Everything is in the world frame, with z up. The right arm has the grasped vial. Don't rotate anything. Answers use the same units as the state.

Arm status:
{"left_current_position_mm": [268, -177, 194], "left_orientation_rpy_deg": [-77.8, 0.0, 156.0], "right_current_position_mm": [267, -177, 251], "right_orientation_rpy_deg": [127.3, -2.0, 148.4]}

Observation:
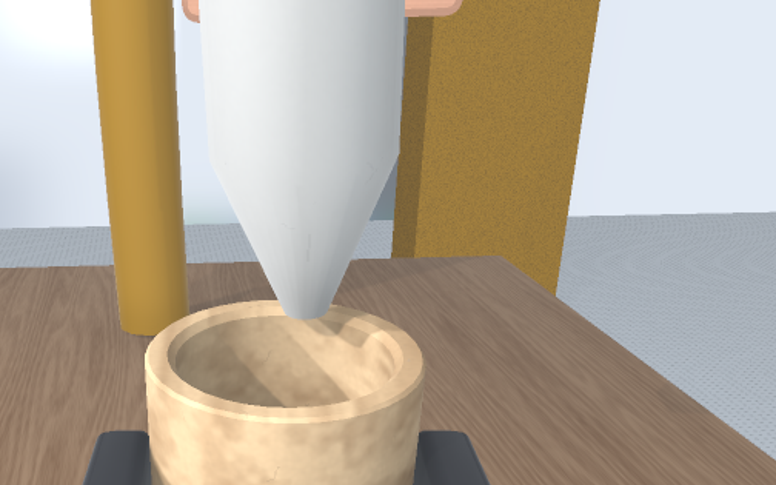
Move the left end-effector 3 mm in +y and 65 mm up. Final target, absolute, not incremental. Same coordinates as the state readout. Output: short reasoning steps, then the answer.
Now at [268, -177, 194]
Move by [0, 3, 65]
x: 268 + 0 = 268
y: -177 + 3 = -174
z: 194 + 65 = 259
Answer: [268, -174, 259]
